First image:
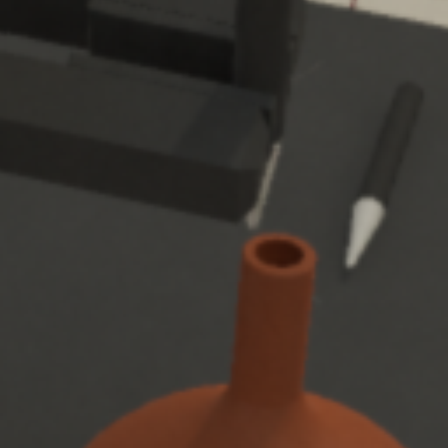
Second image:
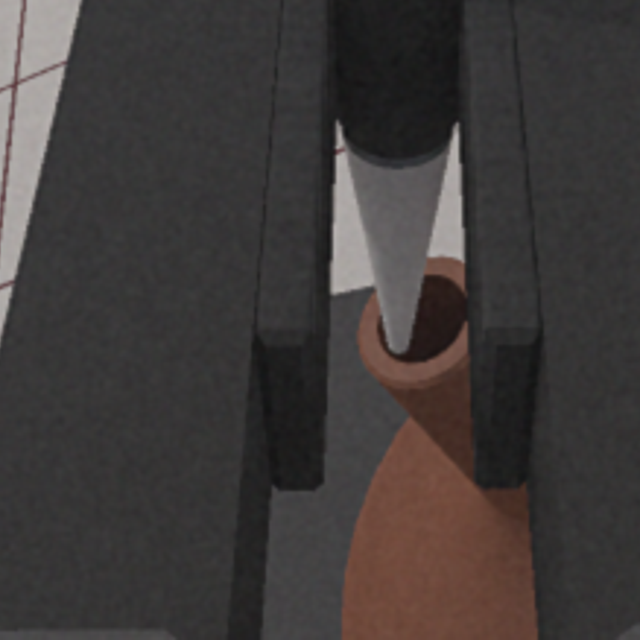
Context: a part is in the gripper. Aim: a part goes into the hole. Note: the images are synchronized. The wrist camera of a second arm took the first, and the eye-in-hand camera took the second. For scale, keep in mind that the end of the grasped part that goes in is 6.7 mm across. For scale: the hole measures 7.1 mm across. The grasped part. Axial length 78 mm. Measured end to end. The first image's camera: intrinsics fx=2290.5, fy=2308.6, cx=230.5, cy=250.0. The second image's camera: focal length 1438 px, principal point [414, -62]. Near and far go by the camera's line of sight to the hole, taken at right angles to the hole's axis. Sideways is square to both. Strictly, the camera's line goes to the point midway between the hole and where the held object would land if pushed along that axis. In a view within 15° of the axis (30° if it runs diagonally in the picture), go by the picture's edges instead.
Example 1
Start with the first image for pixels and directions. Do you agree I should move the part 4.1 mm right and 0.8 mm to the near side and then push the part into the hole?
Not yet. Swing the part's rear end 24° to the far side, pivoting on its tip. Then make that move, and slide it straight in.
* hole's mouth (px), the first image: [279, 253]
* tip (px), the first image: [252, 224]
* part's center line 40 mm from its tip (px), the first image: [261, 51]
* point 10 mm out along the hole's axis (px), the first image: [284, 192]
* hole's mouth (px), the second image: [421, 318]
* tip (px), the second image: [398, 344]
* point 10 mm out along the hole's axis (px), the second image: [362, 245]
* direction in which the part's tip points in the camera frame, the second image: [-0.01, 0.76, 0.65]
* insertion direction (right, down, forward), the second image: [0.40, 0.66, 0.64]
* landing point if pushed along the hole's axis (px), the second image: [421, 370]
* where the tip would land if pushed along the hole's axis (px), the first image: [250, 247]

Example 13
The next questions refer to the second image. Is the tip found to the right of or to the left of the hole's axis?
left

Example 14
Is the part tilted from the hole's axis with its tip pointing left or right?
left

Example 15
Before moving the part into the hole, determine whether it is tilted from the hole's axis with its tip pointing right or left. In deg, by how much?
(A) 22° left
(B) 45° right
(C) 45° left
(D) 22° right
A
